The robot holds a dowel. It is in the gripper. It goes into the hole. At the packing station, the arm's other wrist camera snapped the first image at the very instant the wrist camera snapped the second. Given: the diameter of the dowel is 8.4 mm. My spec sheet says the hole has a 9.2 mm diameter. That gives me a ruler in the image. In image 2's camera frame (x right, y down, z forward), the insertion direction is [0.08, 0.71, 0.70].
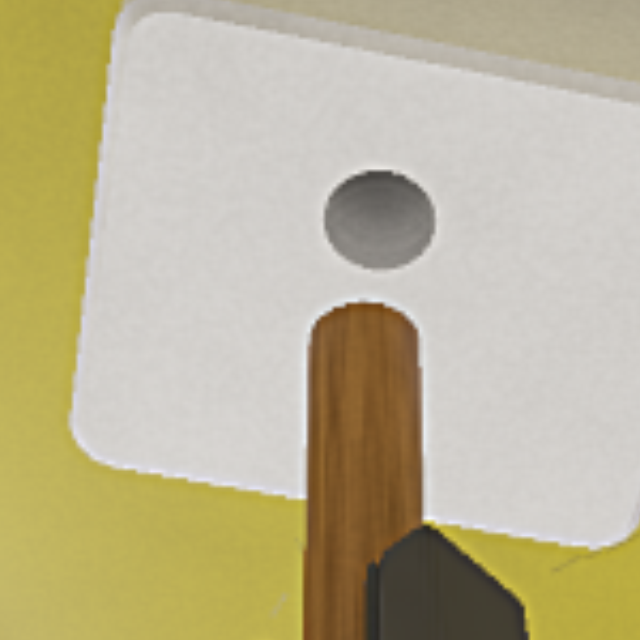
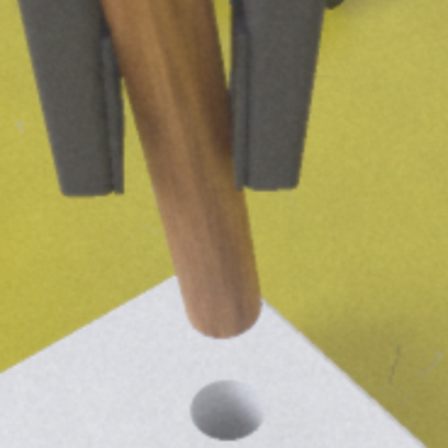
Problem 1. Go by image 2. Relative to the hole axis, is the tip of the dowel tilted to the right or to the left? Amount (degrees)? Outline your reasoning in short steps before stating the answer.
Tip at (225, 311)
30 mm back along its center line: (186, 131)
If it were straight, that would be at (218, 92)
The difference has a component of 32.8 px to the left
At about 11.28 px/mm, that's 32.8 / 11.28 = 2.9 mm
Its back end leans asin(2.9 / 30) = 6° that way, so its tip points to the right
Answer: right, 6 degrees
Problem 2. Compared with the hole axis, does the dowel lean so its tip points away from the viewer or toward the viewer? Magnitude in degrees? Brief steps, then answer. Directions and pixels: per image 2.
Tip at (225, 311)
30 mm back along its center line: (186, 131)
If it were straight, that would be at (218, 92)
The difference has a component of 33.3 px toward the viewer
At about 6.94 px/mm, that's 33.3 / 6.94 = 4.8 mm
Its back end leans asin(4.8 / 30) = 9° that way, so its tip points away from the viewer
Answer: away, 9 degrees
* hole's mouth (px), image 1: (379, 221)
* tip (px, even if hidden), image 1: (364, 333)
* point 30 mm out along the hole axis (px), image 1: (367, 439)
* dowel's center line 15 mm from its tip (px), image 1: (364, 481)
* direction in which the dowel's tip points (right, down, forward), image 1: [-0.02, -0.80, 0.60]
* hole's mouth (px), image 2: (227, 409)
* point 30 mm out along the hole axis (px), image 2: (224, 234)
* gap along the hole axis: 17.3 mm
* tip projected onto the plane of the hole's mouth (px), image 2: (226, 404)
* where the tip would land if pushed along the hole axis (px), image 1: (372, 215)
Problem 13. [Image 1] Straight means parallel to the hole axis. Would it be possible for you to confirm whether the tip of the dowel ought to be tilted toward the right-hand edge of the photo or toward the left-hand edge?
It ought to be tilted toward the right-hand edge.
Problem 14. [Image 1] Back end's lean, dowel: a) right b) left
a
